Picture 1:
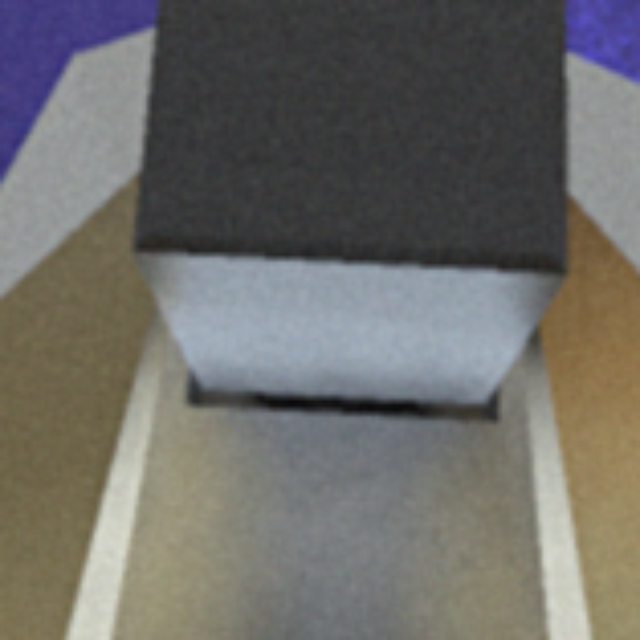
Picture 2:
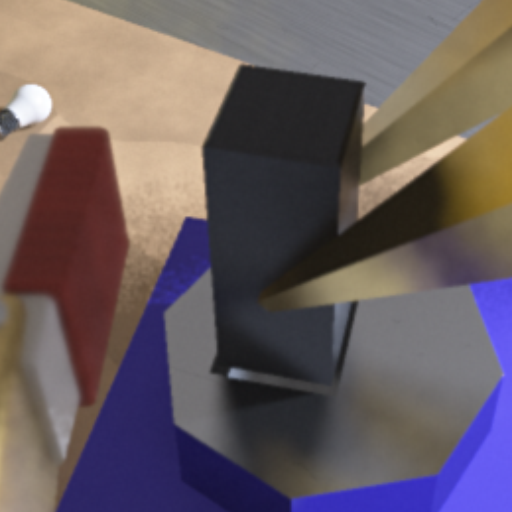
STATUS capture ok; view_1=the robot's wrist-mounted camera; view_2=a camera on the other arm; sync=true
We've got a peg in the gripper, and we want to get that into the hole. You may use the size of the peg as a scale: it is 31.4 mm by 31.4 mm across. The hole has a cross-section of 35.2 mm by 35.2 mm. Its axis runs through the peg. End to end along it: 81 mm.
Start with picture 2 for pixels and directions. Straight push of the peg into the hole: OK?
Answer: Yes. It's lined up and straight, so guide it straight in.

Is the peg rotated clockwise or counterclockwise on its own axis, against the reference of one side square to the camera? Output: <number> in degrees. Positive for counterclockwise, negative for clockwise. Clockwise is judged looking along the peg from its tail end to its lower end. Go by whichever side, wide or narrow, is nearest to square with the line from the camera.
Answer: -13
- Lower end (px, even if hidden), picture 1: (350, 254)
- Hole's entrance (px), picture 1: (349, 253)
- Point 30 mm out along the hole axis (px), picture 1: (352, 197)
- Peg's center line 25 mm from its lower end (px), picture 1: (352, 208)
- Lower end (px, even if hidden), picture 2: (287, 333)
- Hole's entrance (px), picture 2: (287, 333)
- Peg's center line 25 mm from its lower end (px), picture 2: (287, 273)
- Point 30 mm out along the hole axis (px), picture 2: (287, 261)
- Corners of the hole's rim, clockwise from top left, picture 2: (243, 277), (359, 297), (336, 396), (209, 373)
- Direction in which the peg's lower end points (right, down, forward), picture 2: [-0.03, 0.76, 0.65]
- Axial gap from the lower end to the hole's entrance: 0.2 mm
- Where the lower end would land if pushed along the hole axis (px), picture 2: (287, 333)
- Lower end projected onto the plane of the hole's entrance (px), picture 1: (350, 254)

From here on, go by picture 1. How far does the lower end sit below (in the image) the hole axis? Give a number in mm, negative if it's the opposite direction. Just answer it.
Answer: 0.1
